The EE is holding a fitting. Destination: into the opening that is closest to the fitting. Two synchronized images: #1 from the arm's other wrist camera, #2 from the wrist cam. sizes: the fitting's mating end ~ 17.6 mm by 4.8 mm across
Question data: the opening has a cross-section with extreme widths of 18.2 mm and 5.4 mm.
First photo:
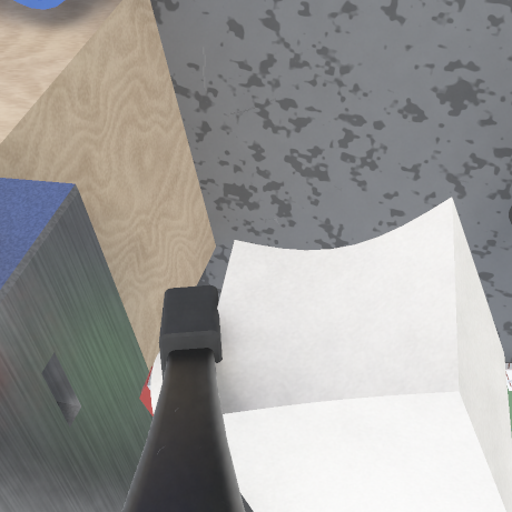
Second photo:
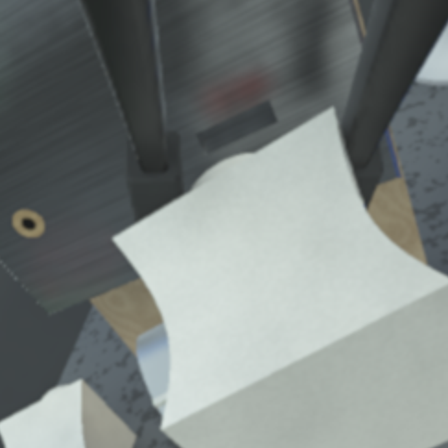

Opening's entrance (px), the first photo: [62, 390]
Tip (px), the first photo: [150, 406]
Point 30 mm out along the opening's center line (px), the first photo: [197, 417]
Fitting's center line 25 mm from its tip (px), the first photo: [266, 393]
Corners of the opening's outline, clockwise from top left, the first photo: [54, 351], [81, 406], [69, 427], [41, 373]
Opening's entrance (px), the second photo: [236, 128]
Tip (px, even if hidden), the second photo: [229, 184]
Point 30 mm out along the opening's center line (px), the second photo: [236, 204]
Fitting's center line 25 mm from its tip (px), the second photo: [264, 261]
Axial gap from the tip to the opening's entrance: 18.5 mm
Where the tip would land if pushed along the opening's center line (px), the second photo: [230, 139]
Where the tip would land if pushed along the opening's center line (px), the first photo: [70, 390]
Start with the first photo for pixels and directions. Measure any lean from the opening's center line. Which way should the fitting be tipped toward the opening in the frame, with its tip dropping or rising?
rising
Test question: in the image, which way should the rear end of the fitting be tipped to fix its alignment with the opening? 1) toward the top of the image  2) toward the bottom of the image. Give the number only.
2
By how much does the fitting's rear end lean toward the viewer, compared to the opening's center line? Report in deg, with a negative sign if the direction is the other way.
+6
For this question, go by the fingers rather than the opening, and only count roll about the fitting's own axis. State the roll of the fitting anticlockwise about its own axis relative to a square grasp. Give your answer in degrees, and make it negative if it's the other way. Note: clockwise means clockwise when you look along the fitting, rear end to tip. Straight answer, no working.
+25
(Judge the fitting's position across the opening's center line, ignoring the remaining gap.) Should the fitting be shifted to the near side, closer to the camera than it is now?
Yes
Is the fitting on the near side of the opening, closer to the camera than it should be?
No
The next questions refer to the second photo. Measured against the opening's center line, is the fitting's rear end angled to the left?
No
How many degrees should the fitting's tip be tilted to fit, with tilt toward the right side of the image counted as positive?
16°
